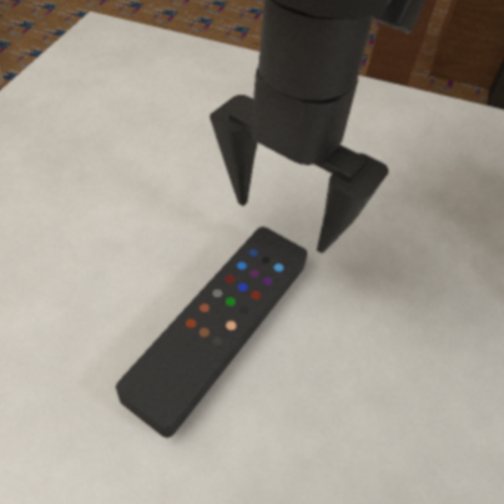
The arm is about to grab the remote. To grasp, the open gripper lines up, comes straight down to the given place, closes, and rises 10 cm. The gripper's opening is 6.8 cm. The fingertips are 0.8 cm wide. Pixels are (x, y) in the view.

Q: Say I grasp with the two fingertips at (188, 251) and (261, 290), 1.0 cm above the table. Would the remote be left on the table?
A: Yes.
